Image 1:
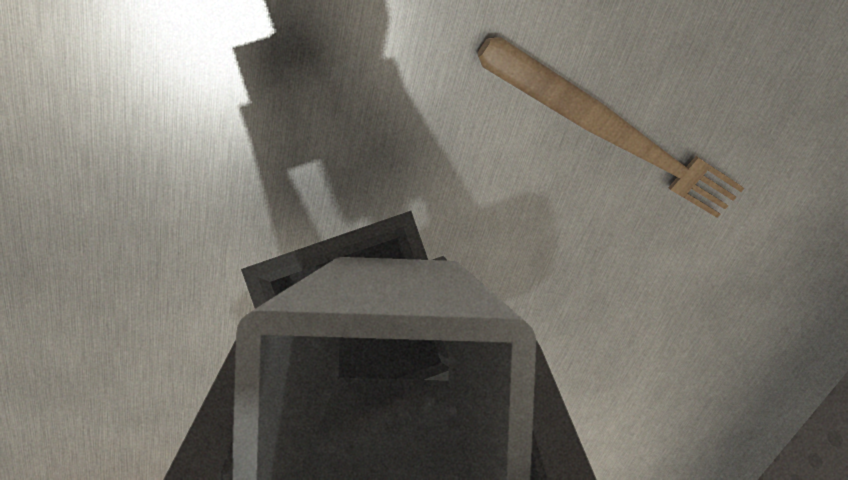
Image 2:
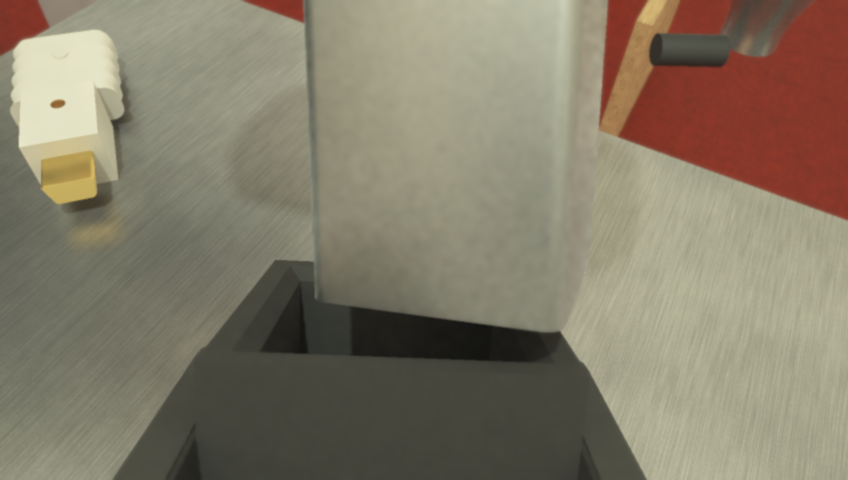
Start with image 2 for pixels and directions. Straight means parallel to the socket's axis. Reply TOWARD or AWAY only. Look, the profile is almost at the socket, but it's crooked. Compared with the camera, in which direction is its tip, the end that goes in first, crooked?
AWAY
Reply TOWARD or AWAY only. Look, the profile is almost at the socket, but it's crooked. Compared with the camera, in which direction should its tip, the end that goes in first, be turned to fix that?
TOWARD
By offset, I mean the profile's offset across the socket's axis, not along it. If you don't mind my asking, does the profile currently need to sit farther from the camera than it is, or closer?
farther
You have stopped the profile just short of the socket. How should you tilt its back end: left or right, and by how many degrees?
Right, 3°
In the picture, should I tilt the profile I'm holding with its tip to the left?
Yes
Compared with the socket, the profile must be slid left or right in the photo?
Left
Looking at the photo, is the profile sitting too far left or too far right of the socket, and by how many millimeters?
Too far right, 8.8 mm
